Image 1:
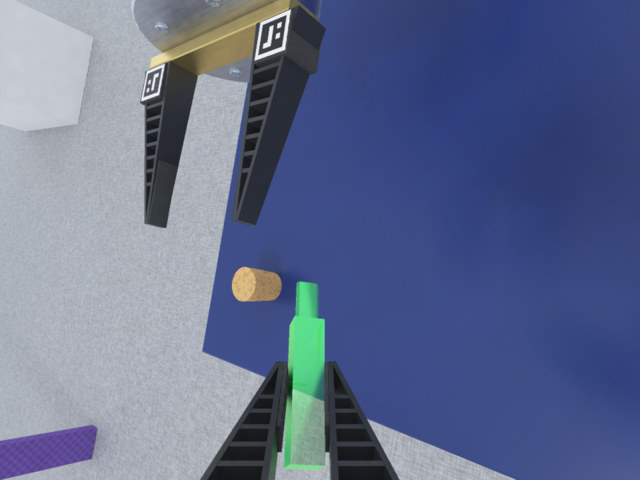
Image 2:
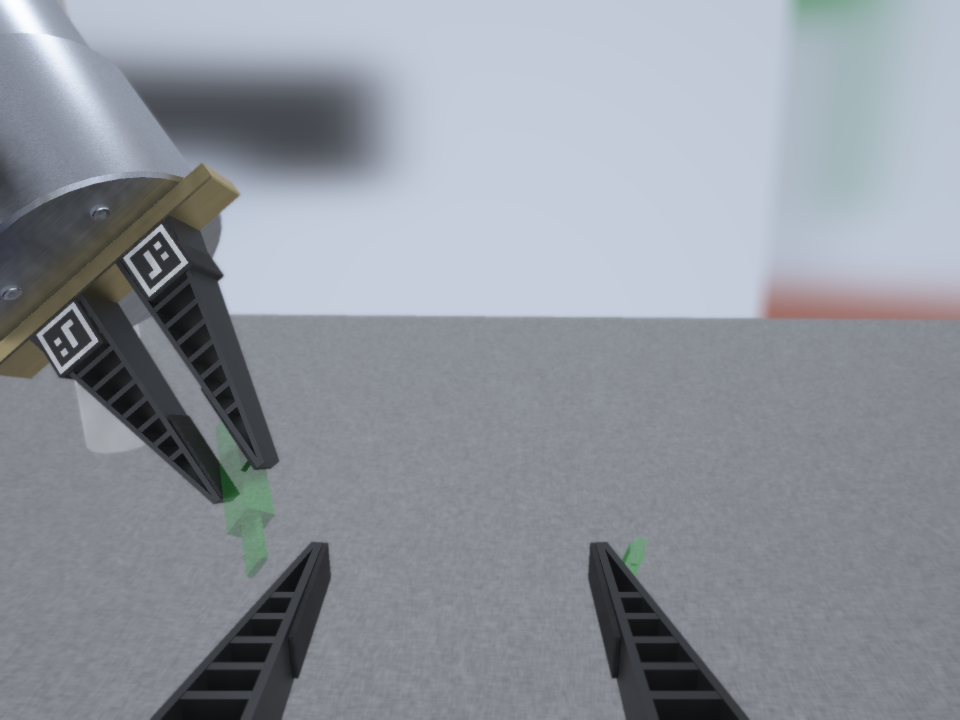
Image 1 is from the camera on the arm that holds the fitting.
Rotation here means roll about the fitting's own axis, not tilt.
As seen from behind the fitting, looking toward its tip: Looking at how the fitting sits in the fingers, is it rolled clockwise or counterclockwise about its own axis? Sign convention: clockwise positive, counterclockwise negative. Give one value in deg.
16
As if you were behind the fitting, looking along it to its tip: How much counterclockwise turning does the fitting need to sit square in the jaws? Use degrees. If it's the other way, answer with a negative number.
16
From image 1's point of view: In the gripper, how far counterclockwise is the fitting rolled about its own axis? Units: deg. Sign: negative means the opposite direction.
-16
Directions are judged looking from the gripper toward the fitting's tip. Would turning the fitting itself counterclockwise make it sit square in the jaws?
Yes
